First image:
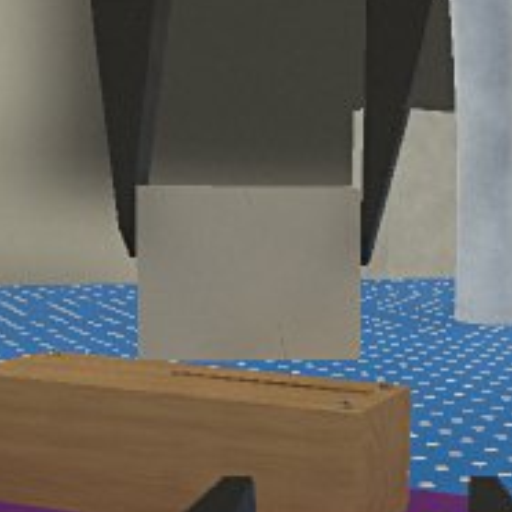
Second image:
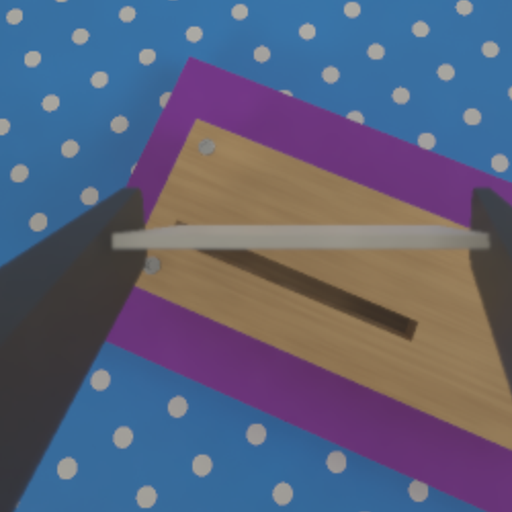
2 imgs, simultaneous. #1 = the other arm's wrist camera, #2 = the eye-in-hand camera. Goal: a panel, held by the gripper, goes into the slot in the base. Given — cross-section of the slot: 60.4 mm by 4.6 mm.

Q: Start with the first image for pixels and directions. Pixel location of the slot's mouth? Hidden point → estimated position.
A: [269, 382]
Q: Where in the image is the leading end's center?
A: [249, 360]
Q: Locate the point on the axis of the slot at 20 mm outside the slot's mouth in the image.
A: [271, 309]
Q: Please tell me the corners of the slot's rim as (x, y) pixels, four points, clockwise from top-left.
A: [168, 374], [176, 371], [375, 391], [369, 394]
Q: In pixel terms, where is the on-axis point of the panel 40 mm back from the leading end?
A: [249, 207]
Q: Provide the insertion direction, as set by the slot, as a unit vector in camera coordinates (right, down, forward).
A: [-0.04, 0.99, 0.10]
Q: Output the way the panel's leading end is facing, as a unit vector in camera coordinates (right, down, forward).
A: [0.00, 1.00, 0.02]
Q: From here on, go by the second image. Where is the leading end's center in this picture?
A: [310, 230]
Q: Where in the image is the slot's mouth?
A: [291, 279]
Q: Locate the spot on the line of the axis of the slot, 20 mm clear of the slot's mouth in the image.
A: [282, 281]
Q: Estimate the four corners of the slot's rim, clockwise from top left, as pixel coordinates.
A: [176, 219], [418, 321], [411, 341], [168, 238]
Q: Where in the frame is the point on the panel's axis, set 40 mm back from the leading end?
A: [303, 239]
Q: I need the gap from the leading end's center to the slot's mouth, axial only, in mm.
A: 8 mm
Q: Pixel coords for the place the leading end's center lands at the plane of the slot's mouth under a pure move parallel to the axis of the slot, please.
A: [311, 232]
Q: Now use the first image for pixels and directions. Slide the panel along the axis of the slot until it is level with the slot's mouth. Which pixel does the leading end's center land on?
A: [249, 389]
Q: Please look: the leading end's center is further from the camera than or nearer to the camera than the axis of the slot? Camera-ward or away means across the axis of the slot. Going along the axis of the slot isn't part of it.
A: nearer
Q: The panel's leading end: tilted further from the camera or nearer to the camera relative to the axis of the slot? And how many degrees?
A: nearer, 5°
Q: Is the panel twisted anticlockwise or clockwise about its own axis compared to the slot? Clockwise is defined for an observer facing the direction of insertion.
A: anticlockwise
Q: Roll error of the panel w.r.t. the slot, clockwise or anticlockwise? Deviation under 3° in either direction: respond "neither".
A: anticlockwise
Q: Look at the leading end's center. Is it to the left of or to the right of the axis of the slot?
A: left
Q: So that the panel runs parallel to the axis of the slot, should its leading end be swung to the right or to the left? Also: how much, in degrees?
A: left, 1°
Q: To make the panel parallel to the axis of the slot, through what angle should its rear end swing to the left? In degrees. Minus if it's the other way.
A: -1
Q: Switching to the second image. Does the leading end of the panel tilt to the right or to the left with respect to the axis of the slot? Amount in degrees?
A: left, 2°
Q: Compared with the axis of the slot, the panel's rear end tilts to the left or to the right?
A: right
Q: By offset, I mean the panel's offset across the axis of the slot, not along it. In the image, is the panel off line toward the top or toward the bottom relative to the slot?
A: Toward the top
